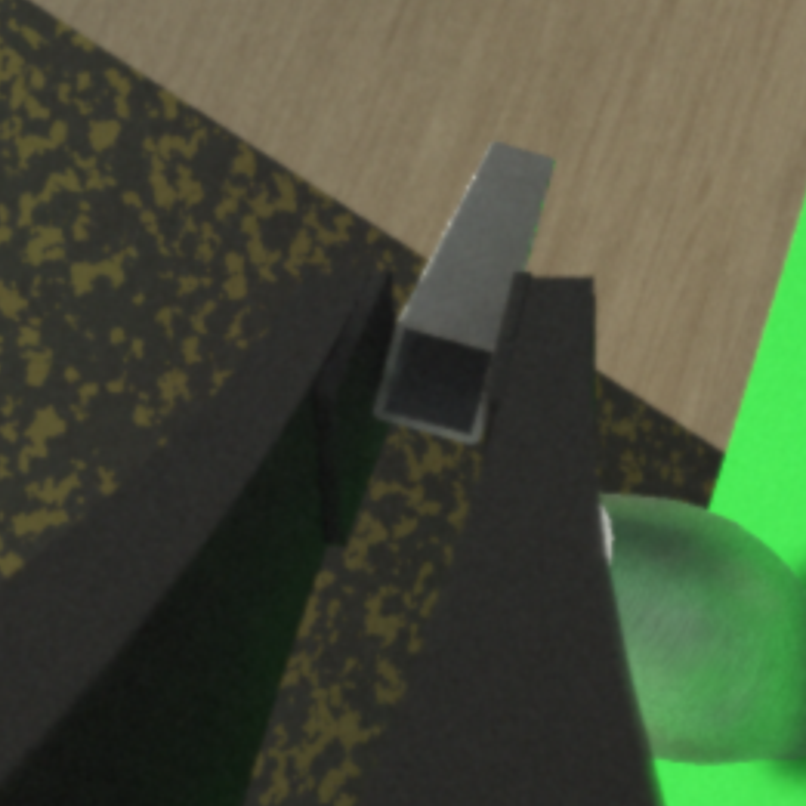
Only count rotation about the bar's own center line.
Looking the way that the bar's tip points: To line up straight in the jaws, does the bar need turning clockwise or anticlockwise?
Anticlockwise
